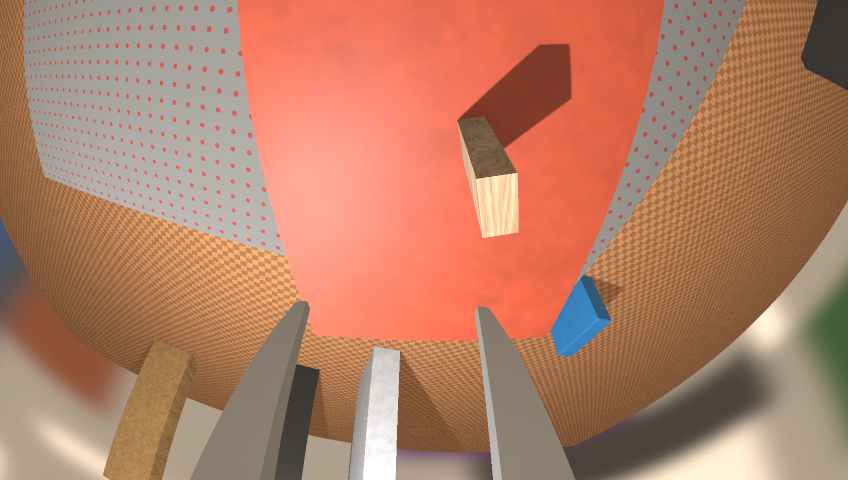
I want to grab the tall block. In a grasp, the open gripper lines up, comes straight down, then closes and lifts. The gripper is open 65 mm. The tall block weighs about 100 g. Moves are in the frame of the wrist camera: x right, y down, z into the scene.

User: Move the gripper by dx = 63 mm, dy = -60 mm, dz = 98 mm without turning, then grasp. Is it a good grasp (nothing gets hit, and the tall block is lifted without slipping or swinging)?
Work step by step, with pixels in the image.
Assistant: Open fingertips: (450, 189) and (539, 193)
Their height above the table: 116 mm
Way in: clear.
The fingers overlap it by 9 mm from their tips.
Width at the pads: 29 mm
Once gripped, the pads press on it about 15° from head-on.
Weight: about 100 g
Center of mass: (484, 167), 8 mm horizontally from the middle of where it's gripped
The pads can hold that.
Answer: Yes

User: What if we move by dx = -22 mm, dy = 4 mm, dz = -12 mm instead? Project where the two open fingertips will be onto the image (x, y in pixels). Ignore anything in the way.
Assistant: (247, 318) and (419, 330)

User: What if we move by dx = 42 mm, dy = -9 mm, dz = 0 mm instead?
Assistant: (415, 284) and (575, 284)
